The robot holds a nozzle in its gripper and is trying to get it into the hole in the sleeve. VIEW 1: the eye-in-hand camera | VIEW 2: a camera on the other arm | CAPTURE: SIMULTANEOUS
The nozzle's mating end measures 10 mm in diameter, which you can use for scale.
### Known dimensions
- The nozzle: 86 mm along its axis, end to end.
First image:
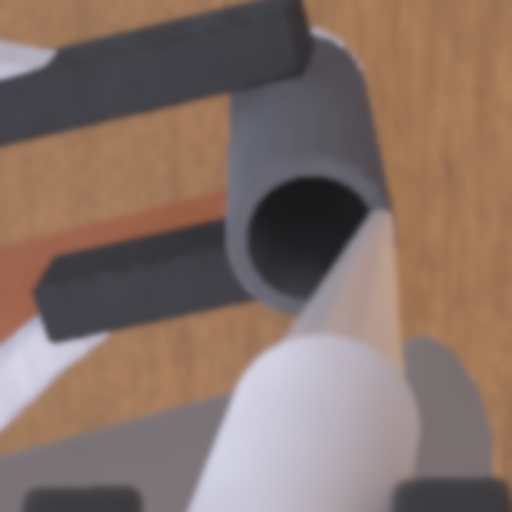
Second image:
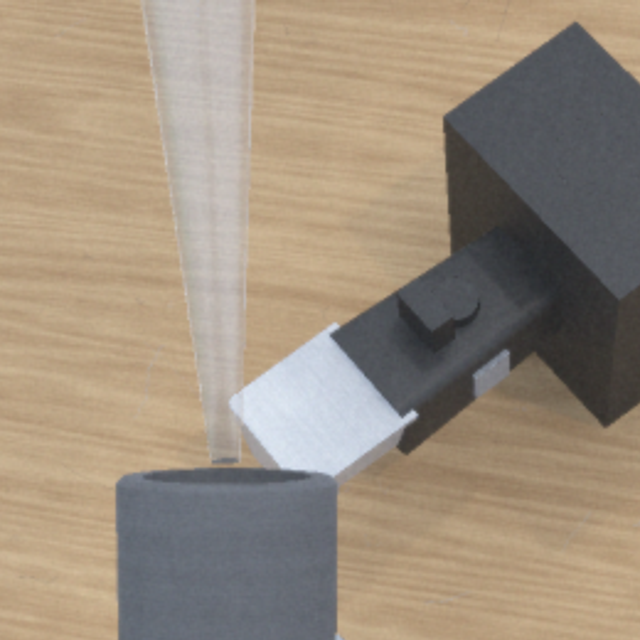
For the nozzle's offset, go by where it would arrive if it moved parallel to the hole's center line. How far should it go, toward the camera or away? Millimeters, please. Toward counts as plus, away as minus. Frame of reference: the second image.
+5.8 mm

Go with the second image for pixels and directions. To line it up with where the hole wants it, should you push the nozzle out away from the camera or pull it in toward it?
Pull in

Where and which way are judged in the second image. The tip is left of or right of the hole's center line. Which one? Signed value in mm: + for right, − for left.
-0.1

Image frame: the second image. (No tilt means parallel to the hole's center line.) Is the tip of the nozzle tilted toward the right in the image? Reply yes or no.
yes

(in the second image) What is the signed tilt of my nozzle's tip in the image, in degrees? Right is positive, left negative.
3.1°

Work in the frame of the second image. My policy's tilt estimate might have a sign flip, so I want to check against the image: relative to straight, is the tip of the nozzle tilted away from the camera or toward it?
The tip is tilted away from the camera.

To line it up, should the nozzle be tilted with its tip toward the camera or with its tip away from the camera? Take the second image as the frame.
Tilt it 6.9° with its tip toward the camera.
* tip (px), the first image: [380, 221]
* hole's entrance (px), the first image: [311, 238]
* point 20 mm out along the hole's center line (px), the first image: [319, 319]
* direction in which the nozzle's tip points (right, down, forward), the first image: [0.11, -0.31, 0.94]
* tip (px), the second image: [225, 461]
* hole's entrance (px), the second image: [226, 476]
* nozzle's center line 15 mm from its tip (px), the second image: [211, 226]
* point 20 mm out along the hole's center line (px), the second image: [225, 144]
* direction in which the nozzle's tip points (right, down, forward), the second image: [0.06, 0.94, 0.33]
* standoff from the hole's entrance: 0.5 mm
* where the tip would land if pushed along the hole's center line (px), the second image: [225, 468]
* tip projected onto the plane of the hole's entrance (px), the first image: [380, 219]
